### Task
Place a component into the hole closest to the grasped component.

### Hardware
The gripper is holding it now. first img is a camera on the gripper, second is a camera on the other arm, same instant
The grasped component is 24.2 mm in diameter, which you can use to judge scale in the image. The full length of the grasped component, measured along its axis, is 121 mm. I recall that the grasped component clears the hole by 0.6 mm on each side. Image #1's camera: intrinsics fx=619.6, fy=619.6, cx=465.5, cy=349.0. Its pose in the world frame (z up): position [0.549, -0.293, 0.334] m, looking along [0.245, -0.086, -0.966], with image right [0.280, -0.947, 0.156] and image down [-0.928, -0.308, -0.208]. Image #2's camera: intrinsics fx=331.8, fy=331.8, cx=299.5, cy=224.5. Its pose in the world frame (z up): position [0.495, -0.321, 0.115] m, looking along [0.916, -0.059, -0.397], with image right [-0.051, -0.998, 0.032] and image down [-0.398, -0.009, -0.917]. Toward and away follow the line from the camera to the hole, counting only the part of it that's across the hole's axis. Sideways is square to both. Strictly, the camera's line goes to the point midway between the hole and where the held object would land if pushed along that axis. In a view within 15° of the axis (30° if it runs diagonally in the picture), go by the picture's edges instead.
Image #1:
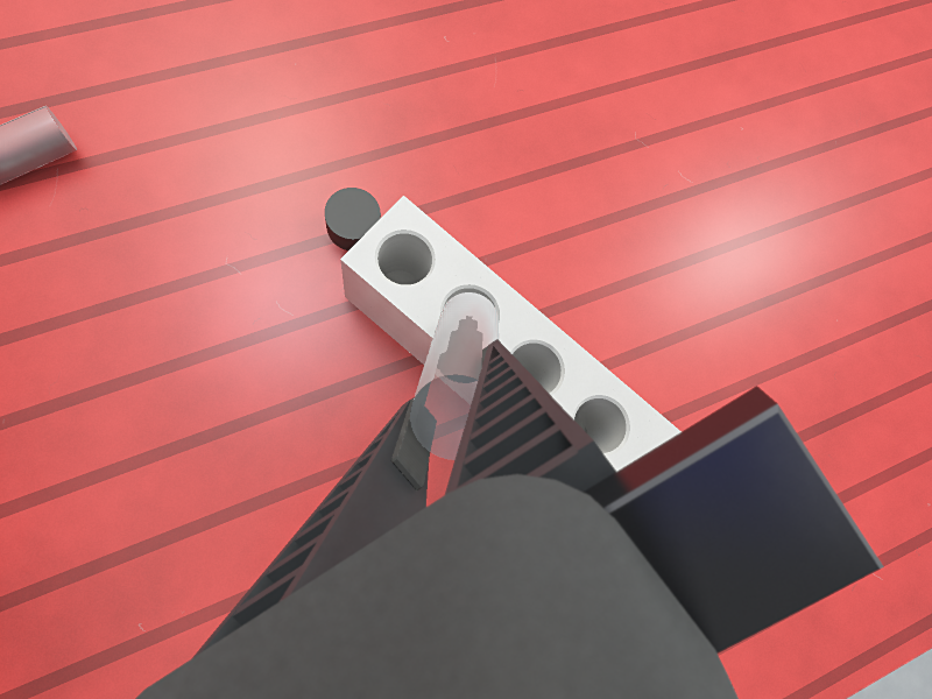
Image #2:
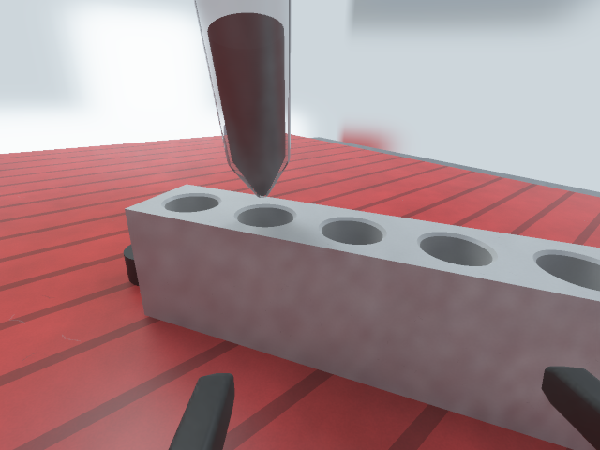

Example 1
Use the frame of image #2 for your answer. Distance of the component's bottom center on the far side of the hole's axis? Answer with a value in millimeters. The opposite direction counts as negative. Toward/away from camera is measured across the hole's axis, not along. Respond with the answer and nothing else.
-1.1
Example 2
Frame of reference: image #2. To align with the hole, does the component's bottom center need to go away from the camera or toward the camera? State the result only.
Away
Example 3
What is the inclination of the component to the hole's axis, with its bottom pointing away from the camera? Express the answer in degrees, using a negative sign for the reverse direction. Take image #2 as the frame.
31
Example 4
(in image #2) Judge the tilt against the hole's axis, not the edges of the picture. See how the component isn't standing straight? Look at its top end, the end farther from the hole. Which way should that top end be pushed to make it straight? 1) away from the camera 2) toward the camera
1
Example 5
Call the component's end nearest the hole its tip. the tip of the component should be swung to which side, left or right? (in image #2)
left
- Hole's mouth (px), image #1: [470, 313]
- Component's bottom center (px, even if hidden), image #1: [470, 308]
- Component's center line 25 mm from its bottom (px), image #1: [468, 323]
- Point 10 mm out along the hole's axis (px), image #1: [473, 307]
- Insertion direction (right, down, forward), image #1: [-0.16, 0.21, 0.97]
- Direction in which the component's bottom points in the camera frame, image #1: [0.04, -0.30, 0.95]
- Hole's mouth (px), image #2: [265, 214]
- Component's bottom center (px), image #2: [262, 192]
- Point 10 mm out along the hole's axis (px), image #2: [265, 193]
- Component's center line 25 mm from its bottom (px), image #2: [258, 148]
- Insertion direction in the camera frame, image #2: [-0.03, 0.92, 0.40]
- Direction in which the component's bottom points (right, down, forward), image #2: [-0.03, 0.57, 0.82]
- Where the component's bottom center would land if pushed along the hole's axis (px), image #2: [262, 215]
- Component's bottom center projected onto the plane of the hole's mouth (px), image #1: [466, 315]
